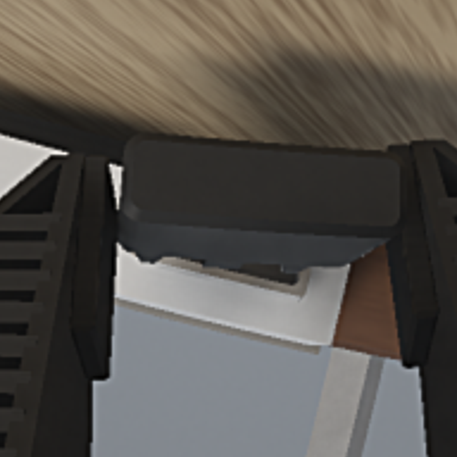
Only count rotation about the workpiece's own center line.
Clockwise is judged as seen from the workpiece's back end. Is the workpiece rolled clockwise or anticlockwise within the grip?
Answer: clockwise

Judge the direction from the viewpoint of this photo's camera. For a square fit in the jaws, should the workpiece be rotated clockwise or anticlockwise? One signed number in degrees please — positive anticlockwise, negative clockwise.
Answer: +5.0
